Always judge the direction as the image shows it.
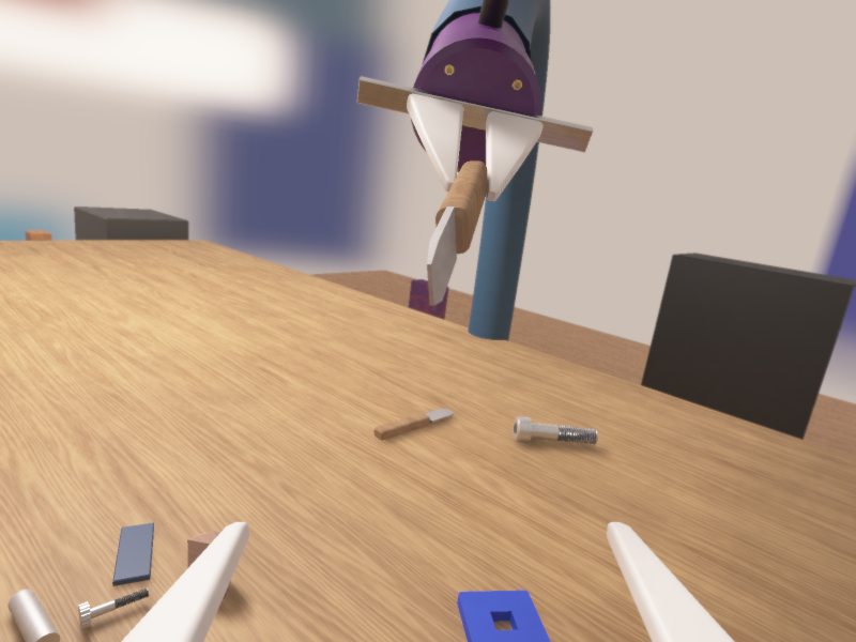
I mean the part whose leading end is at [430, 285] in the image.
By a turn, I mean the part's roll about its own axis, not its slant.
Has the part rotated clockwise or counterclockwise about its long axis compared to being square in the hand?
counterclockwise
